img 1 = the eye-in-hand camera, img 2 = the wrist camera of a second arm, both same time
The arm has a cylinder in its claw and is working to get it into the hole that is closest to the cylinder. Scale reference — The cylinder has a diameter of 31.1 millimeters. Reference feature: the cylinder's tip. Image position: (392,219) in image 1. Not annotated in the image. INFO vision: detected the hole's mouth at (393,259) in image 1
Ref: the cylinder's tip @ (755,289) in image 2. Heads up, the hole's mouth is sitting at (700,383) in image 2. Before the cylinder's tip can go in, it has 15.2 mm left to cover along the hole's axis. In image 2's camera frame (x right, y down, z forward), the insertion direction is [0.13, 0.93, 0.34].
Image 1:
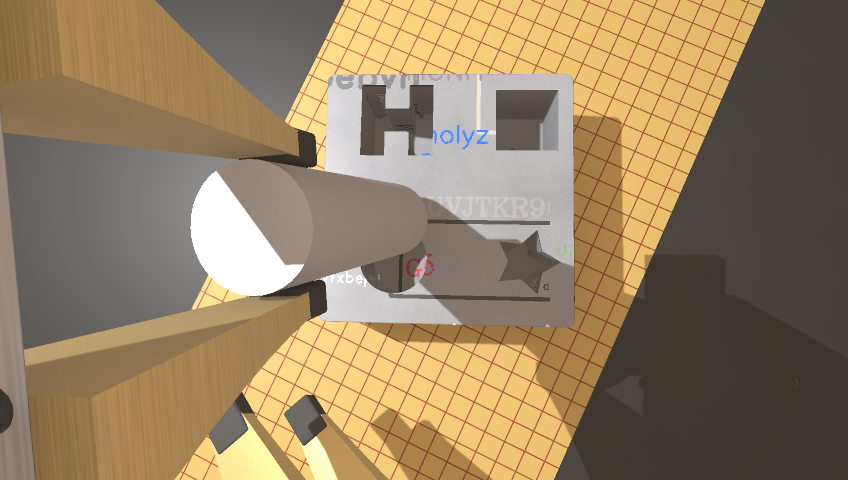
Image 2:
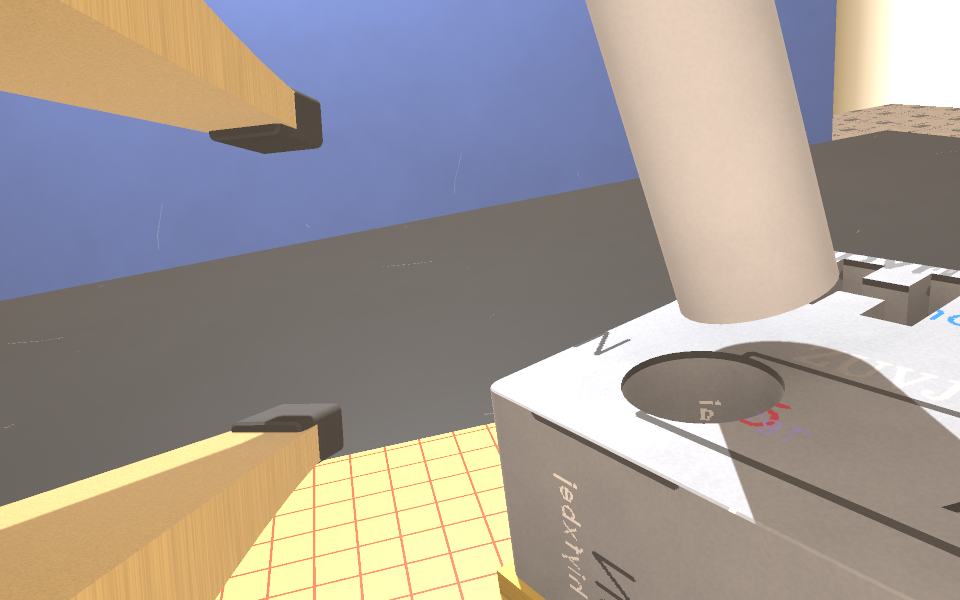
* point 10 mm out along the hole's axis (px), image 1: (390,258)
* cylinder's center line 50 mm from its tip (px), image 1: (349,222)
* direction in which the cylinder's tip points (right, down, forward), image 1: [0.24, -0.06, 0.97]
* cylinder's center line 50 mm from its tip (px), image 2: (689,45)
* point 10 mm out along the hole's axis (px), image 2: (699,337)
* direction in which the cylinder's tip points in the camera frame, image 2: [0.35, 0.90, 0.27]
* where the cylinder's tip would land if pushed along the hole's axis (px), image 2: (755,357)
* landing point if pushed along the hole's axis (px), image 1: (396,223)
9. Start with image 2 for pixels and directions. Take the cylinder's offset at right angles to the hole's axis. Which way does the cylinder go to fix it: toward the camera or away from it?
Toward the camera, 12.6 mm.
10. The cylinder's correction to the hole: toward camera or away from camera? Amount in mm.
Toward camera, 12.6 mm.
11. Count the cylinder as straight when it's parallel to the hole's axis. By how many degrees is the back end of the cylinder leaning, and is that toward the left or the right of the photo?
13°, toward the left.
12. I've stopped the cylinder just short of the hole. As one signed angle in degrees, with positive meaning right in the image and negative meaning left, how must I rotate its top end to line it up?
13°
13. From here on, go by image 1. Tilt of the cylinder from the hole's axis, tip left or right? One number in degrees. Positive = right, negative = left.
10
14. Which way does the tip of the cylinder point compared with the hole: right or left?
Right
